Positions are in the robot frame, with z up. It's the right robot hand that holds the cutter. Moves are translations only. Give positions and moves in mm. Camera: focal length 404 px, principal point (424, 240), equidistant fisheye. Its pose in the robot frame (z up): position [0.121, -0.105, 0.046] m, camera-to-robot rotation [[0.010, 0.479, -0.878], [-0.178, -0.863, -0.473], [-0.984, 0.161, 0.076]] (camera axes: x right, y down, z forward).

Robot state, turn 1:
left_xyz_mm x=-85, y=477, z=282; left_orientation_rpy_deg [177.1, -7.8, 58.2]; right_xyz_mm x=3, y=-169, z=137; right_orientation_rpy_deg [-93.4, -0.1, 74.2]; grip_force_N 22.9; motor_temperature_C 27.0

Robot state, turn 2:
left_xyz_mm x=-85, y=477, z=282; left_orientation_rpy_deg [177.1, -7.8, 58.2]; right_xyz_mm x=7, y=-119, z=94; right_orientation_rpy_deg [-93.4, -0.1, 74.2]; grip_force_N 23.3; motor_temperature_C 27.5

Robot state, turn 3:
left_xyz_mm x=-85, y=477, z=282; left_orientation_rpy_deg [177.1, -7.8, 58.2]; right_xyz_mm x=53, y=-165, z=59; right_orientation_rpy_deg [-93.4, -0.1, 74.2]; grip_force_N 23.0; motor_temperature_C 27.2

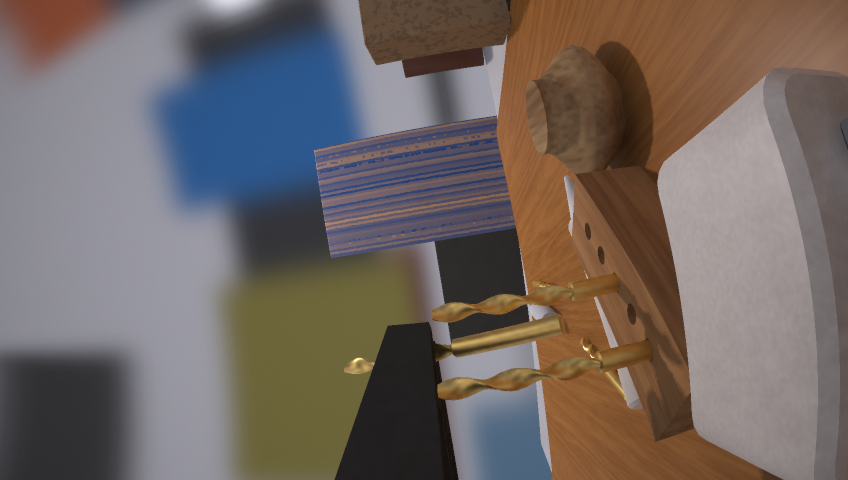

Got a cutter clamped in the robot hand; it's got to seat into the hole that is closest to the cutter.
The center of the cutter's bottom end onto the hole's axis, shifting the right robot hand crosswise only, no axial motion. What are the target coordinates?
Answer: x=54, y=-165, z=59
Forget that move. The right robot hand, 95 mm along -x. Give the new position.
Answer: x=-42, y=-165, z=59
